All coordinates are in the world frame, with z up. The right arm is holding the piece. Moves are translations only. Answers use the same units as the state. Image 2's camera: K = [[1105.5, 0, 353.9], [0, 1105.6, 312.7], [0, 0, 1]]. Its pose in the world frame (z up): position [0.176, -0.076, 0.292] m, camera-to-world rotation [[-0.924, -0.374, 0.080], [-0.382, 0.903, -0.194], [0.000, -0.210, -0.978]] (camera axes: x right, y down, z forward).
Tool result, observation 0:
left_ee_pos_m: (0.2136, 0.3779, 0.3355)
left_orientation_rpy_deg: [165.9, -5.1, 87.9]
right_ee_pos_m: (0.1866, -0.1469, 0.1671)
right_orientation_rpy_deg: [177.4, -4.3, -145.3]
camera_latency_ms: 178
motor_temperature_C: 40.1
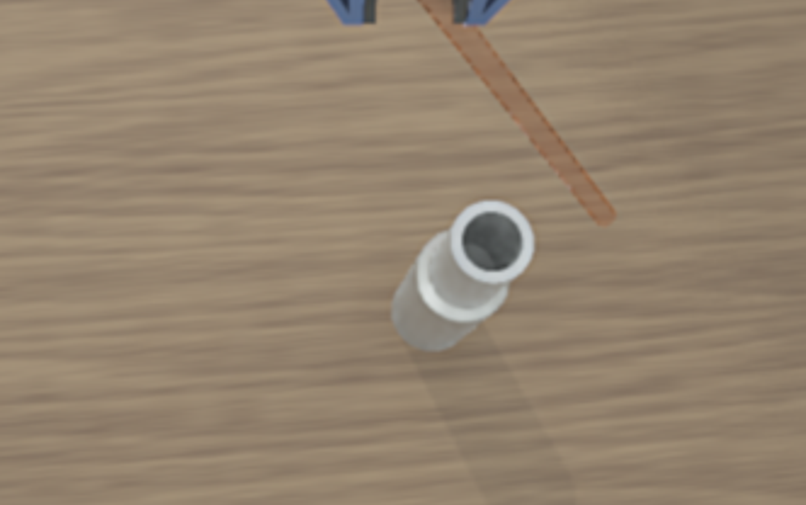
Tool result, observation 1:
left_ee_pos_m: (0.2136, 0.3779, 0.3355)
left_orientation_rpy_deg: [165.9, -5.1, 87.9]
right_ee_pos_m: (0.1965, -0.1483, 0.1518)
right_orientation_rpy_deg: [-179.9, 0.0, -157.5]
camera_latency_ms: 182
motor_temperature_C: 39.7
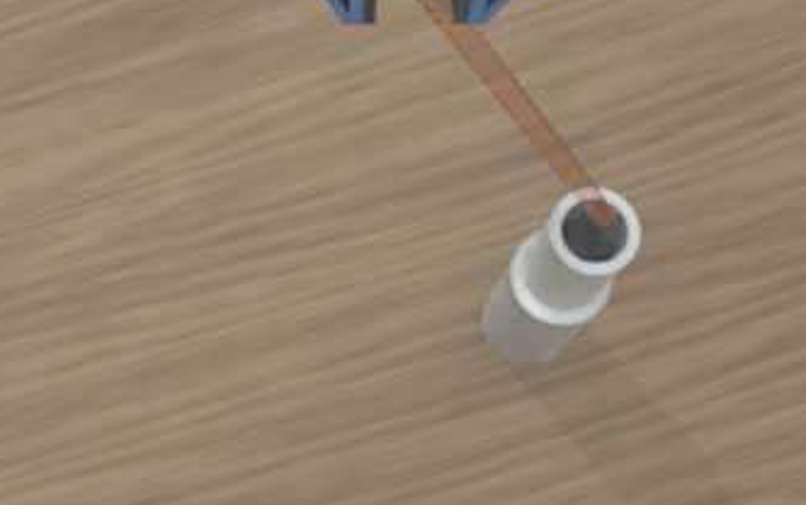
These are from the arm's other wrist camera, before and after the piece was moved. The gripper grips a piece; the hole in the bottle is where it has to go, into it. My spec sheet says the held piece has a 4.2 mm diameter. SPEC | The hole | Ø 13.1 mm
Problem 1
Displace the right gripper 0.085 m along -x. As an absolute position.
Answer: (0.1115, -0.1483, 0.1518)

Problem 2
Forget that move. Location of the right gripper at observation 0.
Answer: (0.1866, -0.1469, 0.1671)

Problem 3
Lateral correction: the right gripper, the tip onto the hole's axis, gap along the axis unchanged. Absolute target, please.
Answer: (0.1971, -0.1460, 0.1518)
